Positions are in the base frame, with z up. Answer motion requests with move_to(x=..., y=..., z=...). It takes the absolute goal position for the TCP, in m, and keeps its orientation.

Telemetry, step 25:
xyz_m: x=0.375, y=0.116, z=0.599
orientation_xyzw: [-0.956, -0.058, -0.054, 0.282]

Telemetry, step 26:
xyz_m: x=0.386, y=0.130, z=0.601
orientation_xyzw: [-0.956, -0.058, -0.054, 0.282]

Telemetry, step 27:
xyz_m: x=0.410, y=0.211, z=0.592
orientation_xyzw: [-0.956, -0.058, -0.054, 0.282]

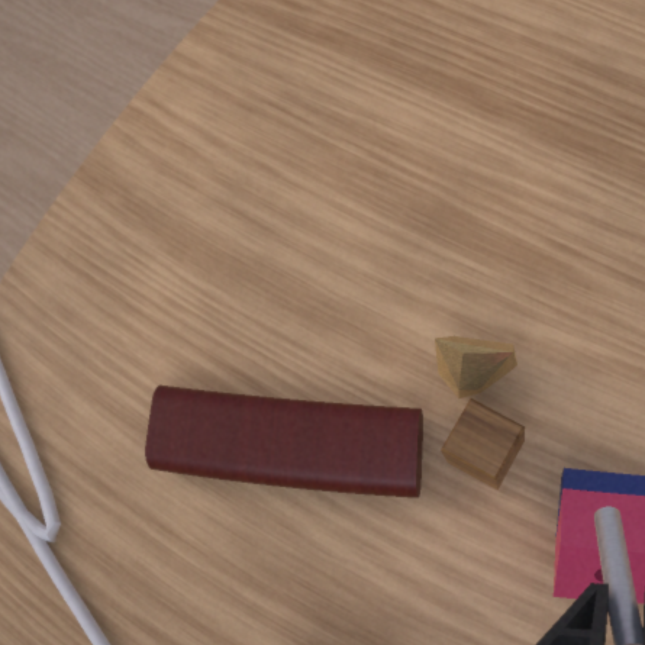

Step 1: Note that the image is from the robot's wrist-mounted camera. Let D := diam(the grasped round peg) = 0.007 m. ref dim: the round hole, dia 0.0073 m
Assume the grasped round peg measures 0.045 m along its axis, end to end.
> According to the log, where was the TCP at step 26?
x=0.386, y=0.130, z=0.601
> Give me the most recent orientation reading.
[-0.956, -0.058, -0.054, 0.282]
